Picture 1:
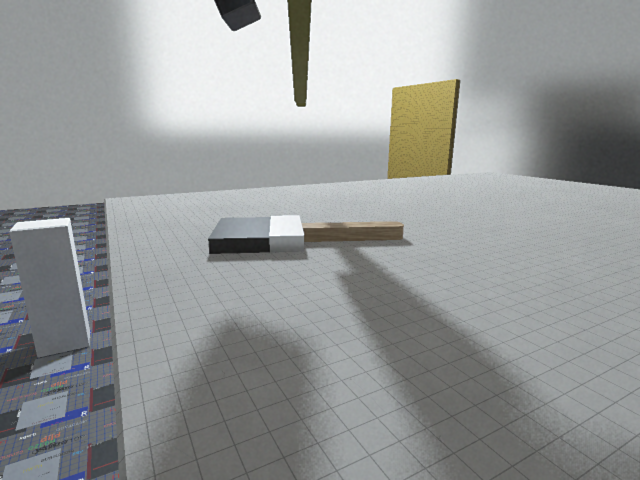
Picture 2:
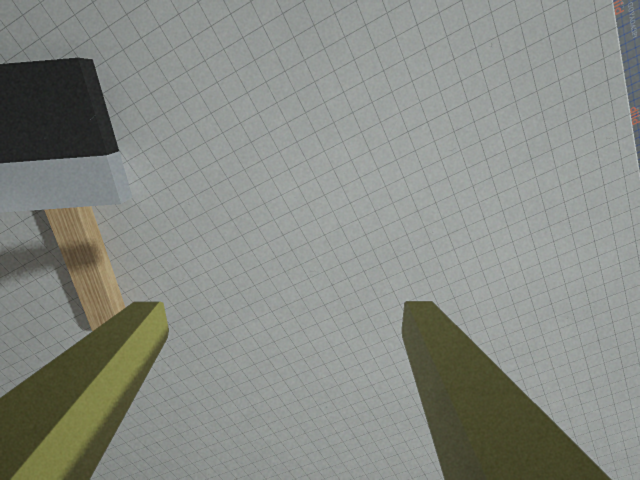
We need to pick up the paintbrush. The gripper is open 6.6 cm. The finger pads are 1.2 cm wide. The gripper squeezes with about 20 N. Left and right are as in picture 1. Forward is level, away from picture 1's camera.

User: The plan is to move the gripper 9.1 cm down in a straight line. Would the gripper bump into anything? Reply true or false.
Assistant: false
